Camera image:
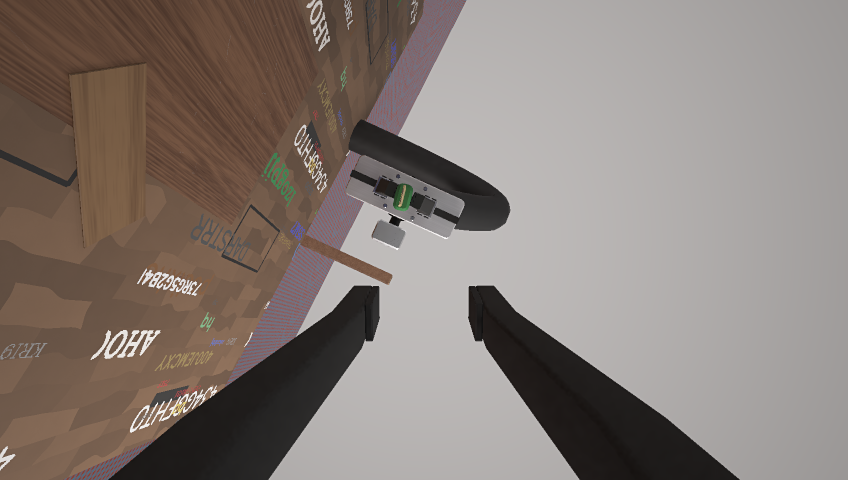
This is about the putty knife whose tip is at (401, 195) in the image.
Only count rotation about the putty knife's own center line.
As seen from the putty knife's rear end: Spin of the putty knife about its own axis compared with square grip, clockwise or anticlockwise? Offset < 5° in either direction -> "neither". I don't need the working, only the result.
Clockwise

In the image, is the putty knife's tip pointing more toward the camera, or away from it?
Toward
